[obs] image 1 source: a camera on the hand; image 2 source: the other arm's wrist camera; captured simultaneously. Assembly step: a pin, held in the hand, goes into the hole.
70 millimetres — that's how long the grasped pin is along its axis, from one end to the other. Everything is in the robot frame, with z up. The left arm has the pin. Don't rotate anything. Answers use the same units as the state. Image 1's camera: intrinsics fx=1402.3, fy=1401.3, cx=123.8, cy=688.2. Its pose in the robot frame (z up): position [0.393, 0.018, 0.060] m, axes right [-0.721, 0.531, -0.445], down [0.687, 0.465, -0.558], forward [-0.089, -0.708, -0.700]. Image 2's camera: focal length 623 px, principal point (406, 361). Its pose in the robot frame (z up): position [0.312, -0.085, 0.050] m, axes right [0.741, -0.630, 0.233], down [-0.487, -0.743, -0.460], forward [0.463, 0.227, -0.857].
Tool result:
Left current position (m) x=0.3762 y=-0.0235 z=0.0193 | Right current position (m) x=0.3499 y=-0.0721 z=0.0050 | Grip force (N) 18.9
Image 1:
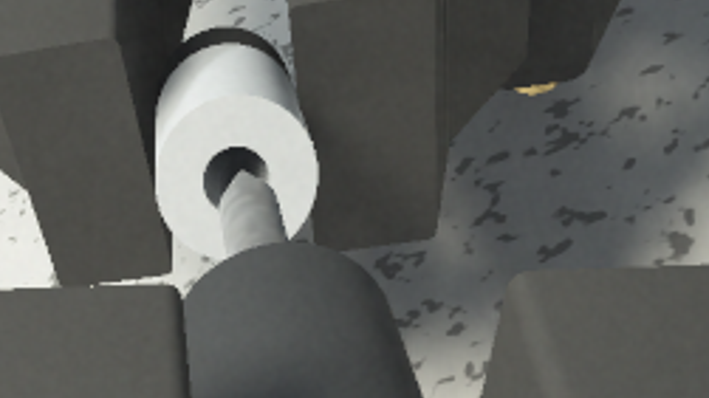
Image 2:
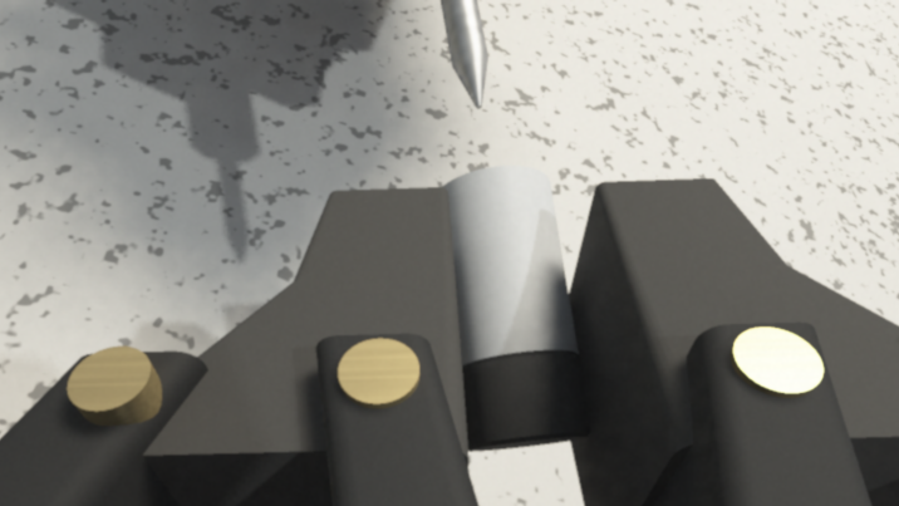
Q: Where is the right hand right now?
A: x=0.3499 y=-0.0721 z=0.0050

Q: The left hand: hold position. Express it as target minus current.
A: x=0.0000 y=0.0000 z=0.0000

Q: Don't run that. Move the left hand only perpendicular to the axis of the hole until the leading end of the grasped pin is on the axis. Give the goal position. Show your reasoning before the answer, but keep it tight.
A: Now at x=0.3762 y=-0.0235 z=0.0193
Move by x=0.0012 y=0.0000 z=-0.0023
x: 0.3762 + 0.0012 = 0.3774
y: -0.0235 + 0.0000 = -0.0235
z: 0.0193 - 0.0023 = 0.0170
=> x=0.3774 y=-0.0235 z=0.0170

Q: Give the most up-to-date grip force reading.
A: 18.9 N
